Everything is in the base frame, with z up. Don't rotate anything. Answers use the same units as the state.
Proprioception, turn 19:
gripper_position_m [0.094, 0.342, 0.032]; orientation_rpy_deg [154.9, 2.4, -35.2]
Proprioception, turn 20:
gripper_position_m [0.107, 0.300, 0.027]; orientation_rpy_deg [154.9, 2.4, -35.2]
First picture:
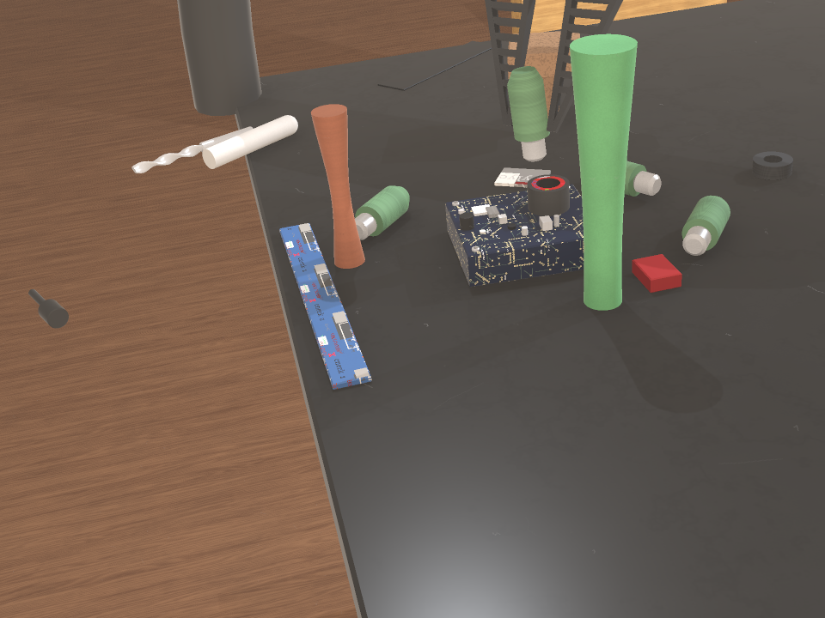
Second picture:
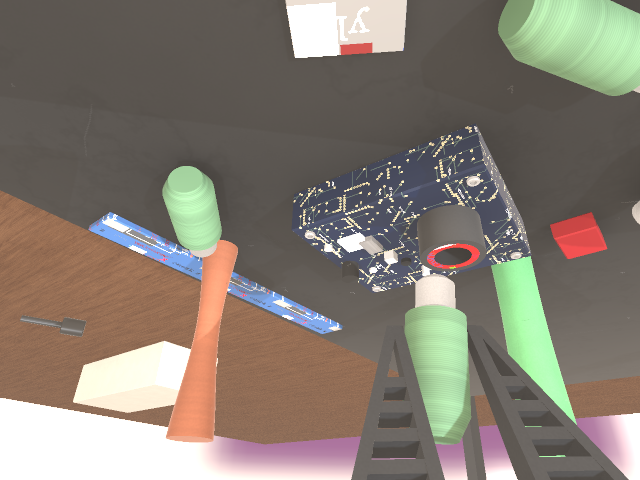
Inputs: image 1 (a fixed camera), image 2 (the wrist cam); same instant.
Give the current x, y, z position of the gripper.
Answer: [0.107, 0.300, 0.027]
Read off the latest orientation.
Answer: [154.9, 2.4, -35.2]
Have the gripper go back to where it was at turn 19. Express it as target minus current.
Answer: [-0.013, 0.042, 0.005]
